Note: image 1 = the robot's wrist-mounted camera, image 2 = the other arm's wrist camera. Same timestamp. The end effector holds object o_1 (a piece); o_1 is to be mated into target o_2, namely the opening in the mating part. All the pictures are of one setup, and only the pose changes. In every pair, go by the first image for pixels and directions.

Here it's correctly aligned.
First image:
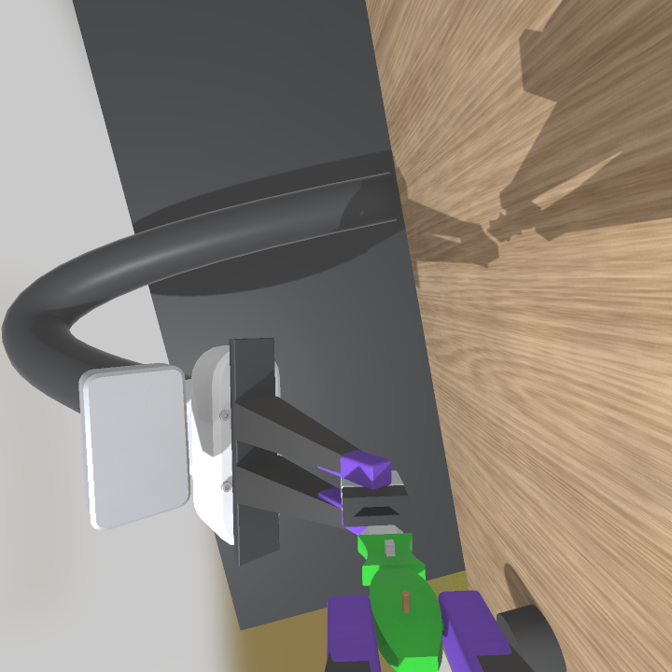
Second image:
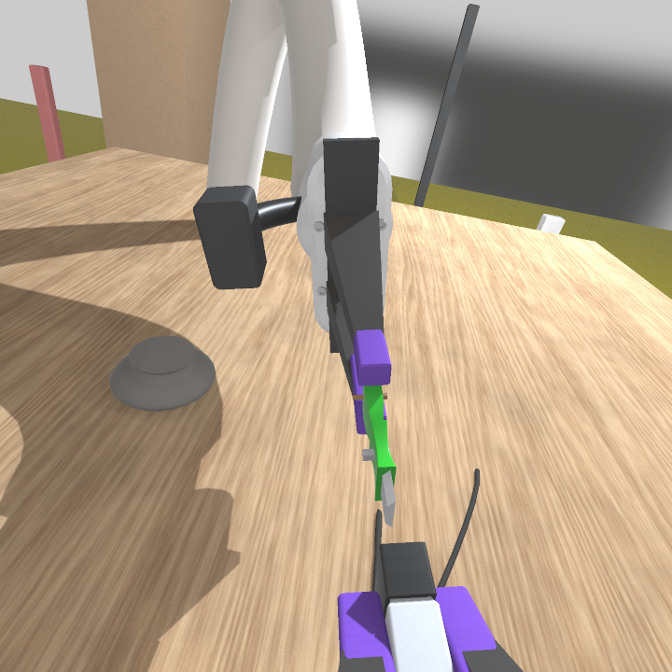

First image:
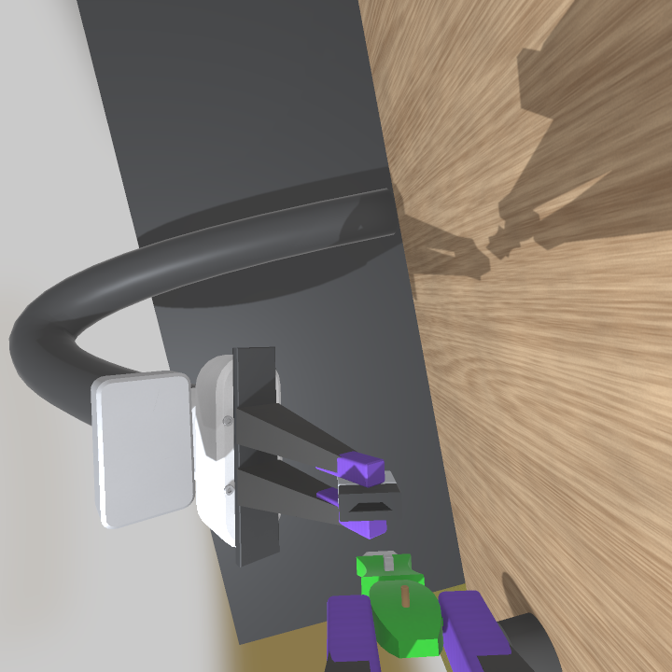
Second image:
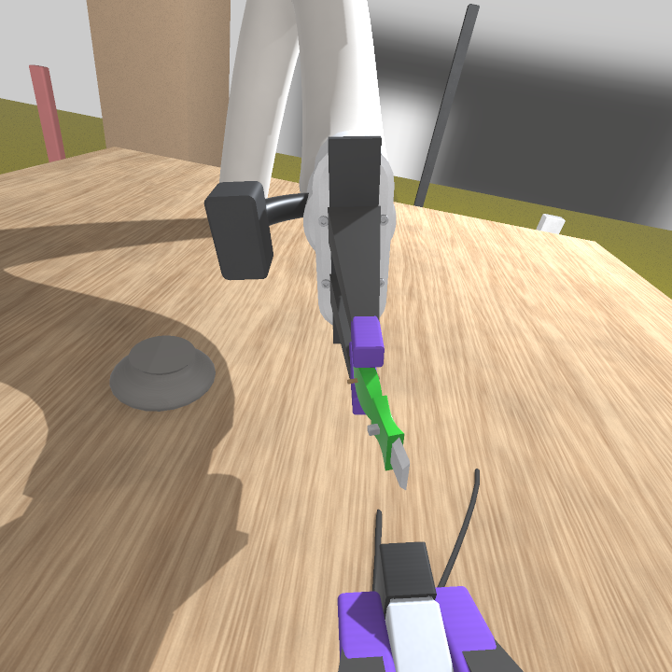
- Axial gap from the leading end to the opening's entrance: 19.9 mm

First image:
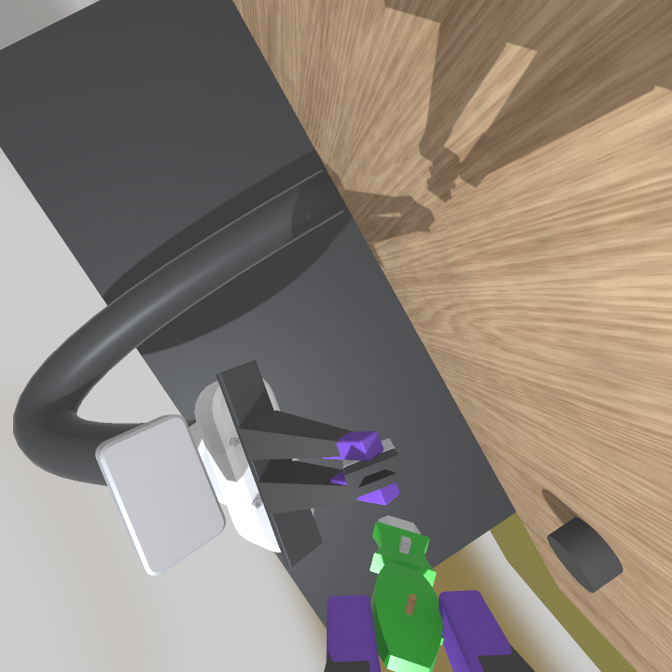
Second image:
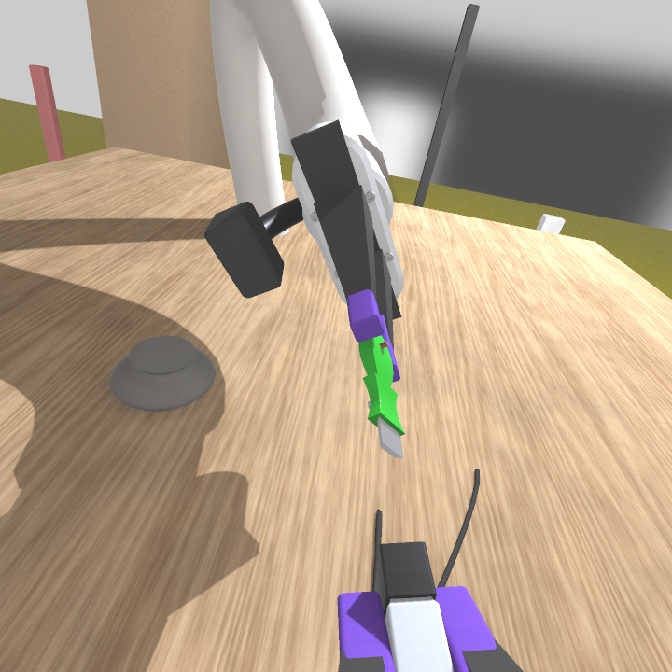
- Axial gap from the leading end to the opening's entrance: 28.9 mm

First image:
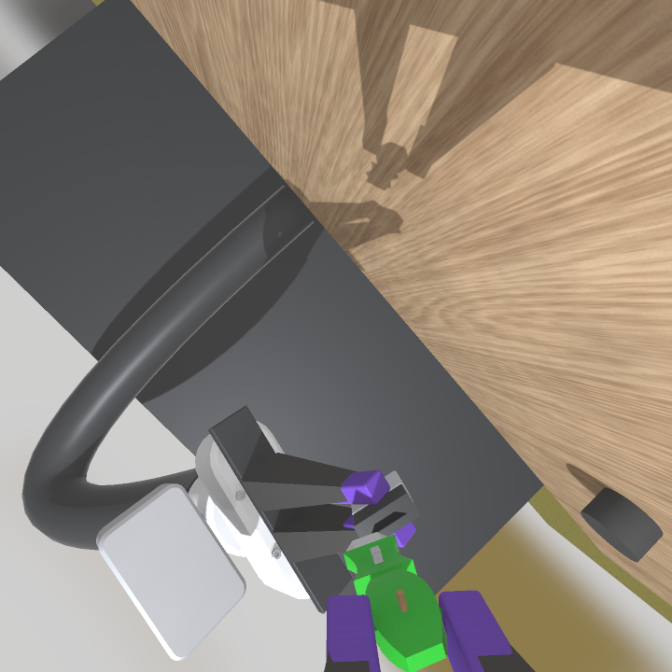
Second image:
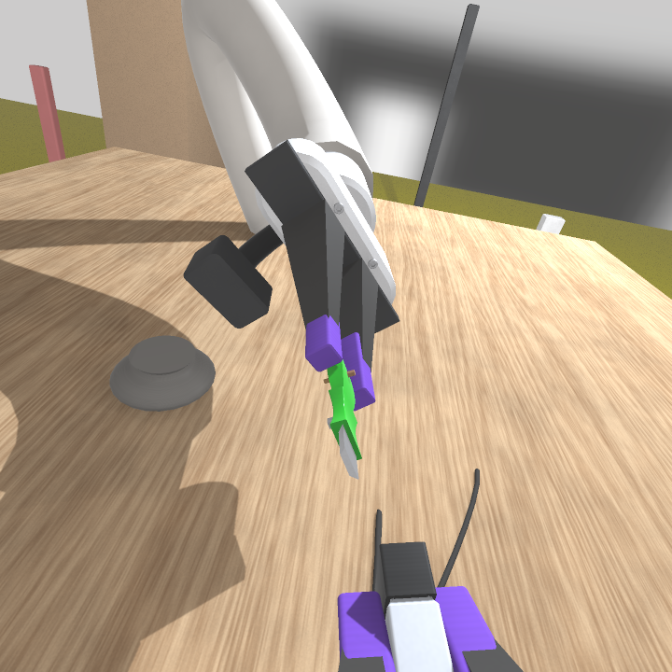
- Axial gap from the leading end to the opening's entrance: 20.6 mm

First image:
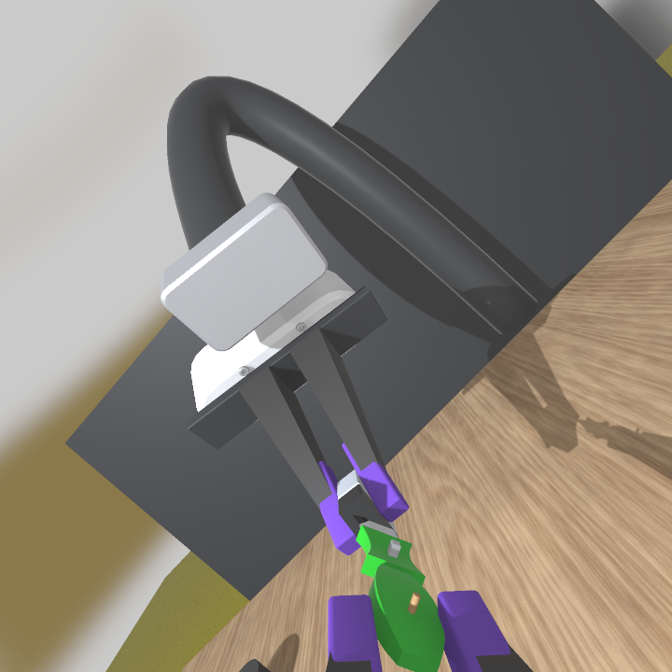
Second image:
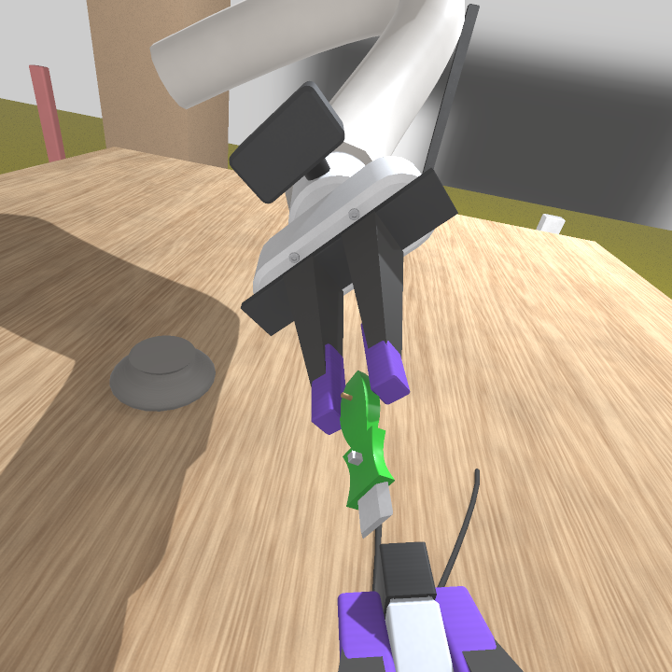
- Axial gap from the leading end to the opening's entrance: 7.2 mm

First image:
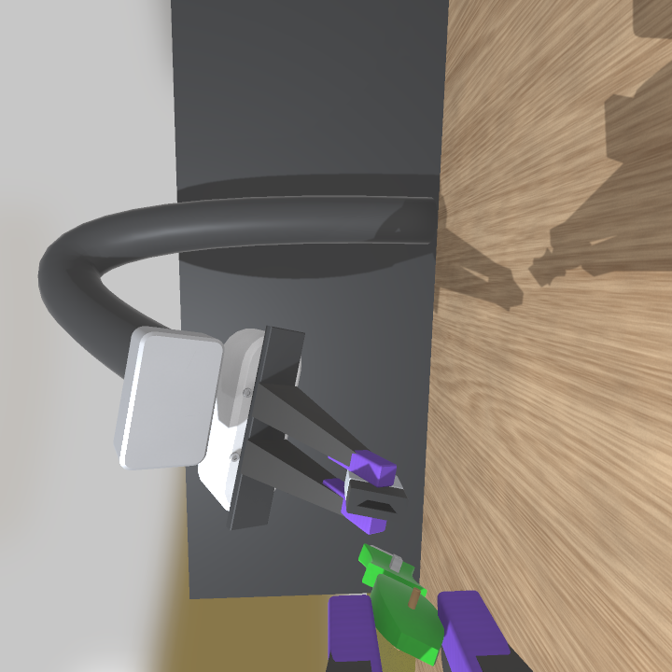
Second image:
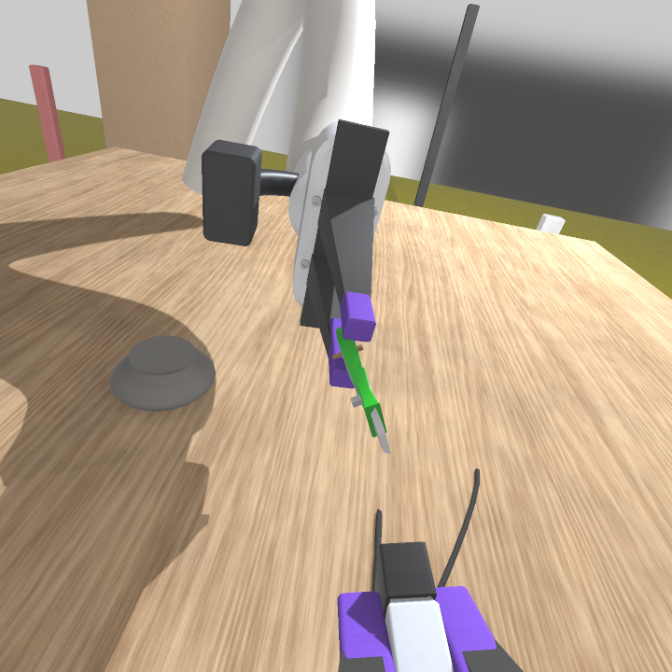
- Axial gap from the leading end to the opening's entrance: 28.3 mm
